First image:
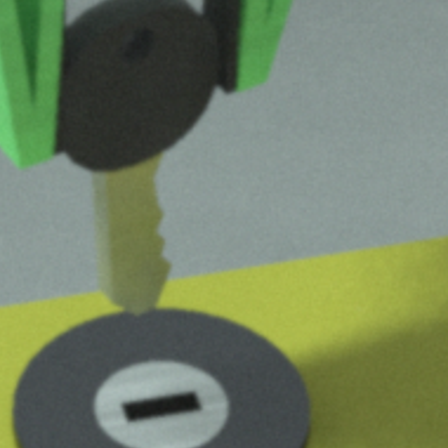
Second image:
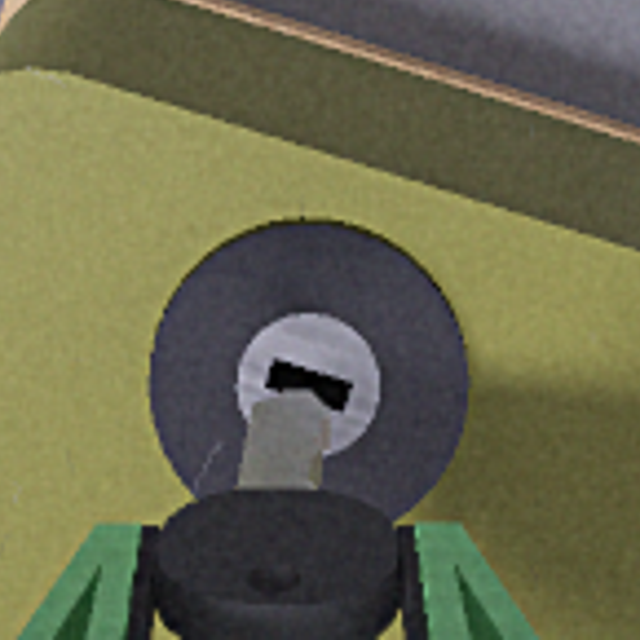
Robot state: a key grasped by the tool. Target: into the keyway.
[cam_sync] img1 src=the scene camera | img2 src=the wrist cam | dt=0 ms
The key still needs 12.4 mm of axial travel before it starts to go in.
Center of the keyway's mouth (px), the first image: (161, 407)
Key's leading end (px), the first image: (139, 303)
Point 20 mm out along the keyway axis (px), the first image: (164, 261)
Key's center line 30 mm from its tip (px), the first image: (128, 73)
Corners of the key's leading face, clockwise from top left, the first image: (122, 299), (142, 291), (156, 306), (136, 315)
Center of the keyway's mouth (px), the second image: (308, 385)
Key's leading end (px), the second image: (298, 407)
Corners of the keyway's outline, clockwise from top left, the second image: (273, 357), (353, 382), (344, 413), (263, 387)
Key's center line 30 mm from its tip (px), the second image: (277, 573)
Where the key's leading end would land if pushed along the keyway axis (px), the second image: (299, 352)
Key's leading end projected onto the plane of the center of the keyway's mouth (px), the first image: (138, 392)

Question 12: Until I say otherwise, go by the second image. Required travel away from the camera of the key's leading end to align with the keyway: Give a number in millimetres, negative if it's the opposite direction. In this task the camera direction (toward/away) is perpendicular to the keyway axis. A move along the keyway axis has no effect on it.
3.2

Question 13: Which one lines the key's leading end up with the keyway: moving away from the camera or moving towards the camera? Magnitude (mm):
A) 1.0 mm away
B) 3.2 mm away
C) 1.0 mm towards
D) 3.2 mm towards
B

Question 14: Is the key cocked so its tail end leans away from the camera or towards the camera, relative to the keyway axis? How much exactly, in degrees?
Towards, 1 degree

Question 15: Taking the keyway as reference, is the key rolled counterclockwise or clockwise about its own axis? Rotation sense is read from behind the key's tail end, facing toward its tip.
Counterclockwise

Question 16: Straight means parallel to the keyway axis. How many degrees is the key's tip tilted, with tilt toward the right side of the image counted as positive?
3°

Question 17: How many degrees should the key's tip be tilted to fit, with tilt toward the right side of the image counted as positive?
-3°
